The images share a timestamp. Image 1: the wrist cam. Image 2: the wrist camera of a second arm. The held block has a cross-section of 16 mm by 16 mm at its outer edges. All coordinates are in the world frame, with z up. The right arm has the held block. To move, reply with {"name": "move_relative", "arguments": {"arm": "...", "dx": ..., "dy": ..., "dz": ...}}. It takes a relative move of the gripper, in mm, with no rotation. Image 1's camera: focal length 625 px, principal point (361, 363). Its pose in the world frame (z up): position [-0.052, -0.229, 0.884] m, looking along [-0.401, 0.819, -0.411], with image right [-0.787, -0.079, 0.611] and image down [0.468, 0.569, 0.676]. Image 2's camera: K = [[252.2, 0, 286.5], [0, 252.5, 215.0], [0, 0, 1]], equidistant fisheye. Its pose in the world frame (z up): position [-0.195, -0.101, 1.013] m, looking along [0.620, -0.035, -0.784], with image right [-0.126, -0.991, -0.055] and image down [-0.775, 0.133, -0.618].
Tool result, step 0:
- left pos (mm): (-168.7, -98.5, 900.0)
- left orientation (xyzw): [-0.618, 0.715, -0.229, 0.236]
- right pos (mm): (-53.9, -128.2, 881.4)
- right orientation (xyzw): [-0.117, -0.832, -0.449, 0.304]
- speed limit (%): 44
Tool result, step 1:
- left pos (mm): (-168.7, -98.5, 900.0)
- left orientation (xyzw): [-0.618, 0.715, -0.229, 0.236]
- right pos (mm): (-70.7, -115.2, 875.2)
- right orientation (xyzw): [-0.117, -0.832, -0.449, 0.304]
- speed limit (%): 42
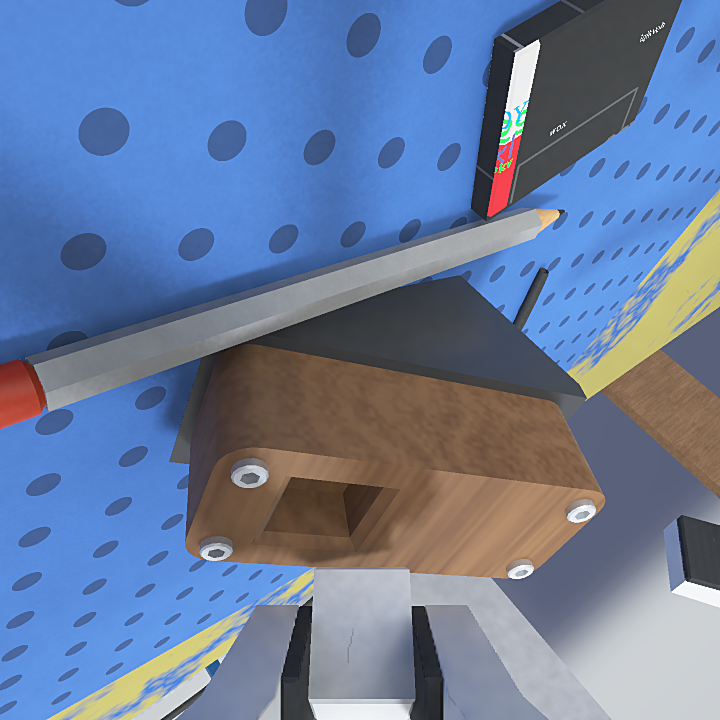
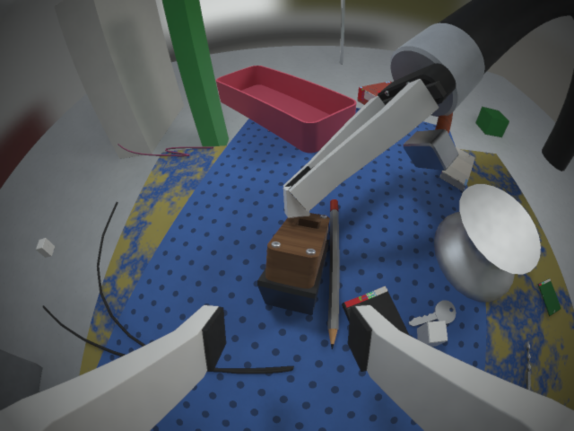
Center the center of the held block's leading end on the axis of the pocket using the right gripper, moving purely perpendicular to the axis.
{"name": "move_relative", "arguments": {"arm": "right", "dx": 4.2, "dy": -9.8, "dz": -4.7}}
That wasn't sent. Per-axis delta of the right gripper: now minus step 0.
(-16.8, 13.0, -6.2)
